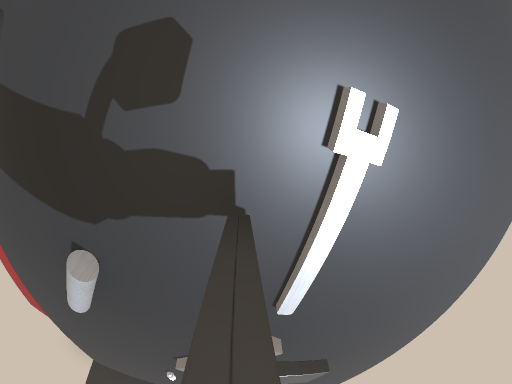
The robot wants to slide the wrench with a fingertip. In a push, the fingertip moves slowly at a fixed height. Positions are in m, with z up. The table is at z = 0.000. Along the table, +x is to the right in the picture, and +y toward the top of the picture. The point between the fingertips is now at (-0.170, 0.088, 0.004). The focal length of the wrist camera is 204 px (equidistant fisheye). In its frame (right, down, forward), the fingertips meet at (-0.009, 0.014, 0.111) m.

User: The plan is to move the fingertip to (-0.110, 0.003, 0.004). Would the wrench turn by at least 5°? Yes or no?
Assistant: Yes
